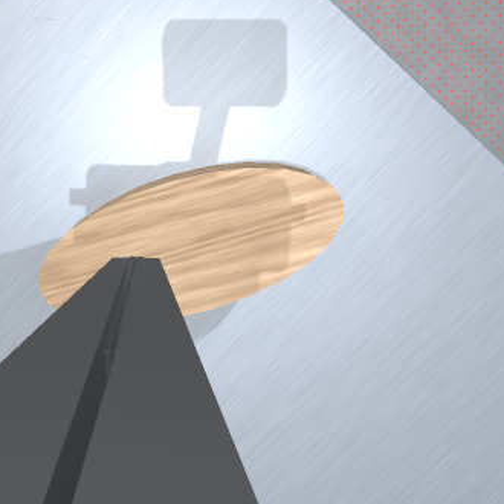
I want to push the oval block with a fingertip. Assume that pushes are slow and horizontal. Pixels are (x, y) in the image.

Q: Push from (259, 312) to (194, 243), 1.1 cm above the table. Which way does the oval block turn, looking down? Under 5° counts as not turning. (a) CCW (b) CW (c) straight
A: c
